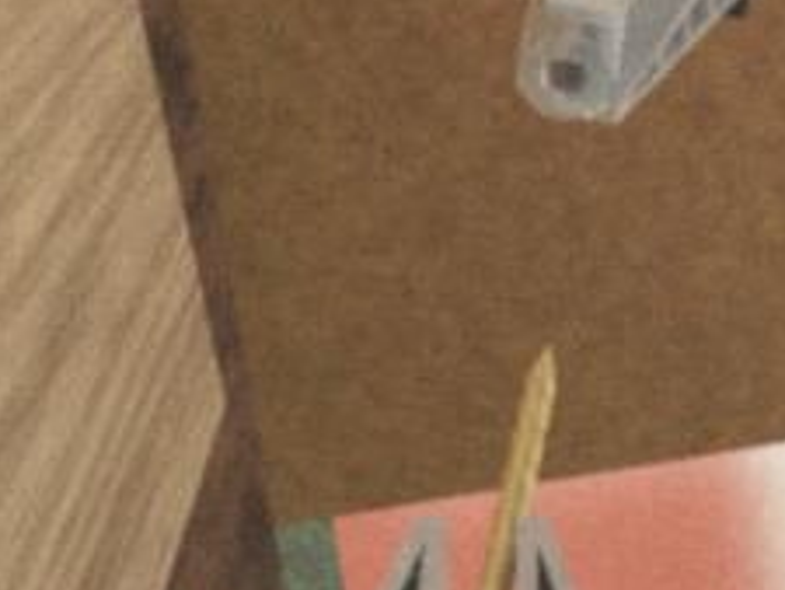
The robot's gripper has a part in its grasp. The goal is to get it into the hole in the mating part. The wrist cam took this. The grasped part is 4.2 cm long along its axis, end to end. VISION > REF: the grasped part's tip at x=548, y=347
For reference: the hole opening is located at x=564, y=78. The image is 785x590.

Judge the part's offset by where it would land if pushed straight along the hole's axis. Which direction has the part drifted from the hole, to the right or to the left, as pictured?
It has drifted to the right.
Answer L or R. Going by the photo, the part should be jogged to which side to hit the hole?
L
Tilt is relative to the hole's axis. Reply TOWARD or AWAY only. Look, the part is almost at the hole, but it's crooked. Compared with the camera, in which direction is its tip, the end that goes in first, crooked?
TOWARD
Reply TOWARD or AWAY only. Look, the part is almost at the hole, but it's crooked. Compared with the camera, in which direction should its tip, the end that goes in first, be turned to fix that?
AWAY
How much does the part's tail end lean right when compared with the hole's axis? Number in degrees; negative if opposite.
-3
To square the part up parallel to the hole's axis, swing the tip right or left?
Left
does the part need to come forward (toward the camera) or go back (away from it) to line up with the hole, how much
back, 2.0 mm
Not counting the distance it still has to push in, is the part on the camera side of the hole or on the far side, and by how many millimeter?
On the camera side, 2.0 mm.
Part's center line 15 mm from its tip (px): x=523, y=461
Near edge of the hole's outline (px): x=567, y=62
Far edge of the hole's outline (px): x=561, y=94
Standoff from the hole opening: 57.0 mm
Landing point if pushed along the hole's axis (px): x=593, y=73
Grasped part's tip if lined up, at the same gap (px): x=511, y=352
